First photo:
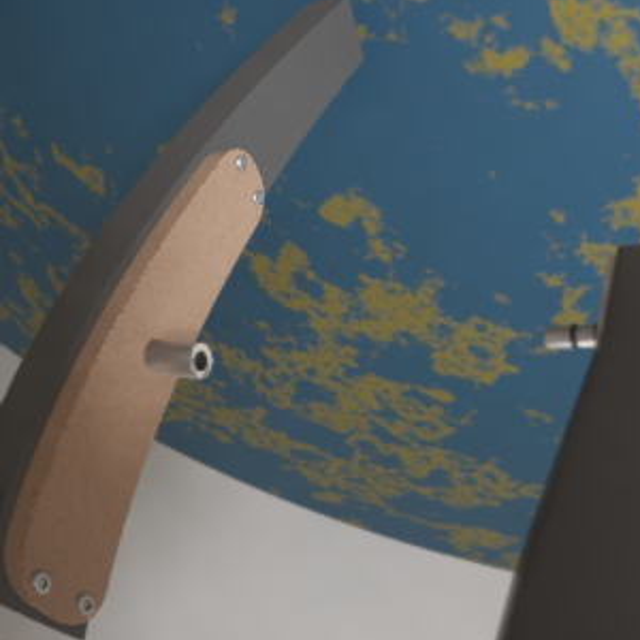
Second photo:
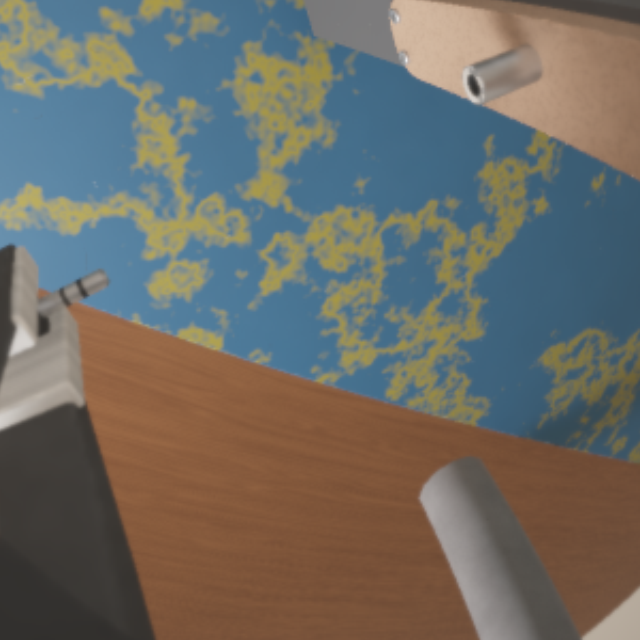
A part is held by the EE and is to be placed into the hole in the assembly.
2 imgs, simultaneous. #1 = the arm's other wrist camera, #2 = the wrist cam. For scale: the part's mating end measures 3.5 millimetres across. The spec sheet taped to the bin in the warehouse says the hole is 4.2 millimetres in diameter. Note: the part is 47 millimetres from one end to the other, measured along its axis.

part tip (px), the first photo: (546, 337)
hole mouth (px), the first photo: (201, 360)
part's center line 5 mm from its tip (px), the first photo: (578, 336)
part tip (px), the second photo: (106, 276)
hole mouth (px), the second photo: (473, 85)
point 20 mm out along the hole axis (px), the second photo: (384, 119)
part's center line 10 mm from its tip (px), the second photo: (57, 300)
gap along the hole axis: 0.0746 m
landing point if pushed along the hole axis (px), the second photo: (480, 139)
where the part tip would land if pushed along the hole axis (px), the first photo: (173, 327)
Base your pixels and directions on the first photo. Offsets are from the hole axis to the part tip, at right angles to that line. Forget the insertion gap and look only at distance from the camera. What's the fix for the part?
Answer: Move it away from the camera.
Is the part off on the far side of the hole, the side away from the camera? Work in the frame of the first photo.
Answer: No
